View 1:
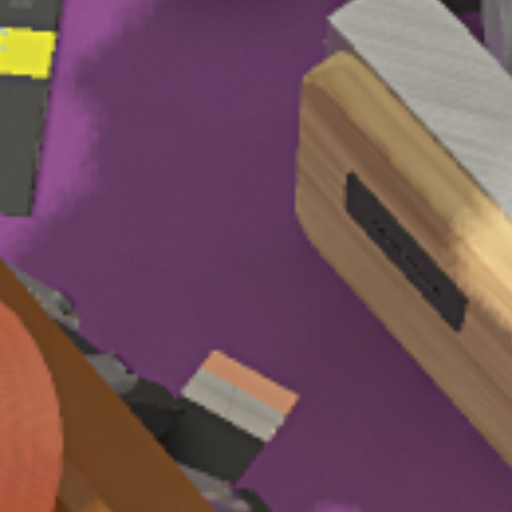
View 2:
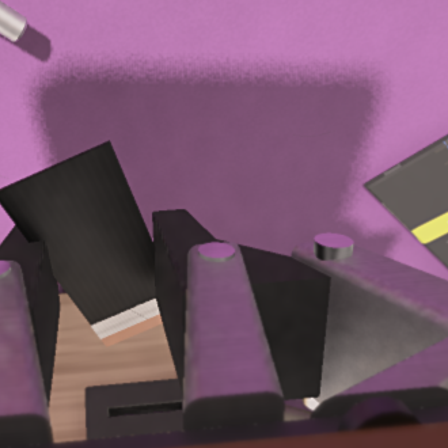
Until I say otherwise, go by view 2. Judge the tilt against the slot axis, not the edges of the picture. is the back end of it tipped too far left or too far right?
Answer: left
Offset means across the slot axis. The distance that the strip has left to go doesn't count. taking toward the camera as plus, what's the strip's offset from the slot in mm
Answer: -5.6 mm
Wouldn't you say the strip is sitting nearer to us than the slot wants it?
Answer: No
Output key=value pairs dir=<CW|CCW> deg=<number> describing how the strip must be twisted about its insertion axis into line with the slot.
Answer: dir=CW deg=11
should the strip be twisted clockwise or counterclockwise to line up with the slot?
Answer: clockwise
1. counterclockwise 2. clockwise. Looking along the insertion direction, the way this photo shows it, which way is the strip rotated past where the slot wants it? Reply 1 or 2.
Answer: 1
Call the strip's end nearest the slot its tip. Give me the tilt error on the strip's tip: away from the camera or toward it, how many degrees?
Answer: Away from the camera, 2°
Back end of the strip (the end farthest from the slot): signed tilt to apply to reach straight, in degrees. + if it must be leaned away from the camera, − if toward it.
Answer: 2°
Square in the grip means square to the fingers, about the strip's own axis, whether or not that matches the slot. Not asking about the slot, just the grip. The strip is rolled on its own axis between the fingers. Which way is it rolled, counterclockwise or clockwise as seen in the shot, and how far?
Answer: Counterclockwise, 11°
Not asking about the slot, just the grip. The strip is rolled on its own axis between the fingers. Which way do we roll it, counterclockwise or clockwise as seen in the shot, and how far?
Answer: Clockwise, 11°
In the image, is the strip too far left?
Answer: Yes
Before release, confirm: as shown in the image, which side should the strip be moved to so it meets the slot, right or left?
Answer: Right
